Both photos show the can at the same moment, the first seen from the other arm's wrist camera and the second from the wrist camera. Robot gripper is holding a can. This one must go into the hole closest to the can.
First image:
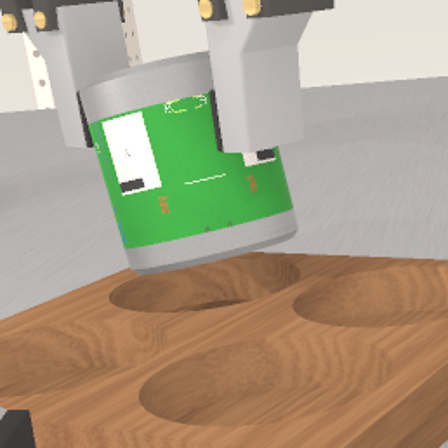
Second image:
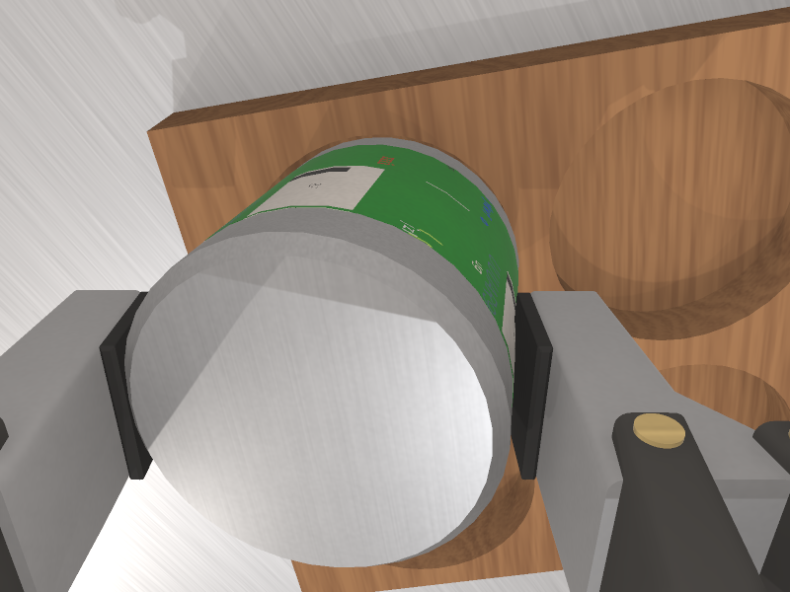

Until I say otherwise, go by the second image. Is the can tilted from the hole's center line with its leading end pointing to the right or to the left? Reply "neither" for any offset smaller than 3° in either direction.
right
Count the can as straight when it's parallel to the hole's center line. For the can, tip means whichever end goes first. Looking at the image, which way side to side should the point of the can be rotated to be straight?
Left
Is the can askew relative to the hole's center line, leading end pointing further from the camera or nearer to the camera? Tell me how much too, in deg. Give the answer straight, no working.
further, 1°
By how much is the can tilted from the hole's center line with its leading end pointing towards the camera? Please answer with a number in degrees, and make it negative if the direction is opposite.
-1
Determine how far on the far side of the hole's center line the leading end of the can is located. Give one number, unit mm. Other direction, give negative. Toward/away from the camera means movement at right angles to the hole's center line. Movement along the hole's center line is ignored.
-4.4
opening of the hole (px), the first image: (206, 283)
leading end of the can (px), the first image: (217, 254)
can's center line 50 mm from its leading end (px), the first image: (169, 78)
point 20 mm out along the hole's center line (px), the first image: (194, 215)
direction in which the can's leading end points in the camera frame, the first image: [0.22, 0.94, 0.25]
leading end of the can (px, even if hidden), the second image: (389, 263)
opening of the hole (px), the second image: (380, 268)
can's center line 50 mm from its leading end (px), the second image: (311, 415)
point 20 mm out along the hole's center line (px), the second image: (379, 315)
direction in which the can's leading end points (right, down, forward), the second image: [0.19, -0.42, 0.89]
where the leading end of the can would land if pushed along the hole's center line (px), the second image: (389, 248)
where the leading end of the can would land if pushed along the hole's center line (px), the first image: (221, 279)
